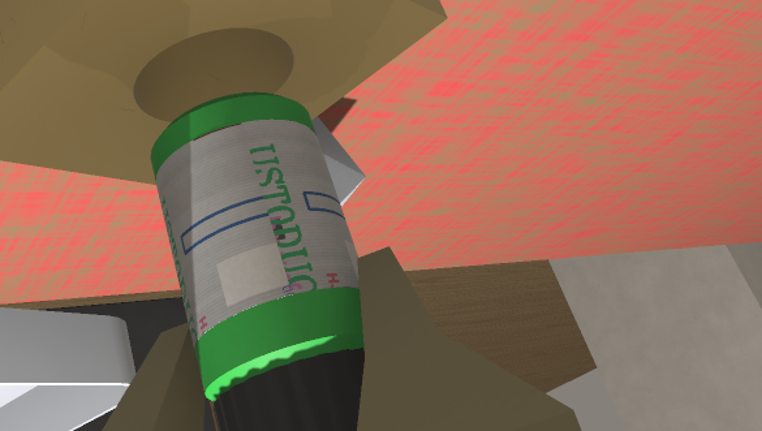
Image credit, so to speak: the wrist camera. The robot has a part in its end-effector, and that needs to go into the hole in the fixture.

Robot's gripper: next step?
It's lined up and straight, so slide it straight in.
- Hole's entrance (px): (215, 79)
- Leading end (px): (229, 132)
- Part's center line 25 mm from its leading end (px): (265, 259)
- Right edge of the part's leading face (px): (296, 112)
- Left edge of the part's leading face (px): (161, 151)
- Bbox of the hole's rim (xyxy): [133, 27, 293, 123]
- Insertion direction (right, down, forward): [-0.27, -0.84, 0.48]
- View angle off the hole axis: 58°
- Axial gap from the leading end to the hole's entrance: 11.6 mm
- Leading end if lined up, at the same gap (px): (230, 131)
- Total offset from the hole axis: 0.2 mm
